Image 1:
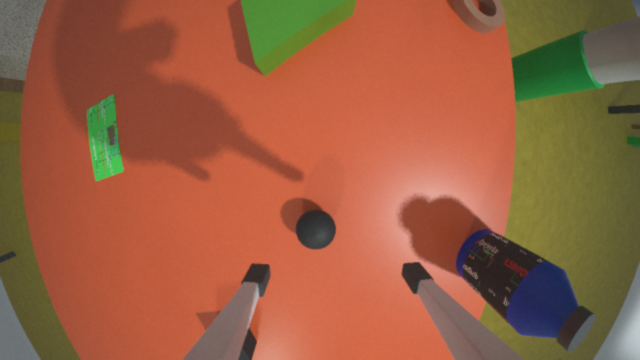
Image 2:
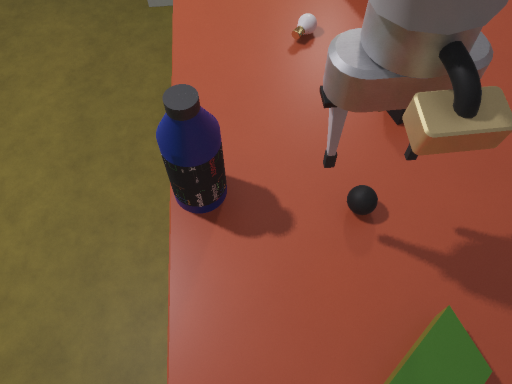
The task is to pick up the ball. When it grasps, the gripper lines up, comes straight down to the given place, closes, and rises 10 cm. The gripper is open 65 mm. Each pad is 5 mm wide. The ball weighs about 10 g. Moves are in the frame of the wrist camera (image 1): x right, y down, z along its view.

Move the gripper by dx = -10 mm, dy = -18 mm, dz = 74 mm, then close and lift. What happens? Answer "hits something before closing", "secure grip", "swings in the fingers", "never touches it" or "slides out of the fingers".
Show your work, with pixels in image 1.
Open fingertips: [276, 214] and [360, 214]
Their height above the table: 20 mm
Way in: clear.
The fingers overlap it by 8 mm from their tips.
They meet a corner or a slope.
That's too steep for friction to hold.
Answer: slides out of the fingers

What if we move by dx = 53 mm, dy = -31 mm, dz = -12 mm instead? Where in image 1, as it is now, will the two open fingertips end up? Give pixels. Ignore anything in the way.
[387, 210] and [502, 206]

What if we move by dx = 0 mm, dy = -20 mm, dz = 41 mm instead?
[281, 218] and [383, 218]
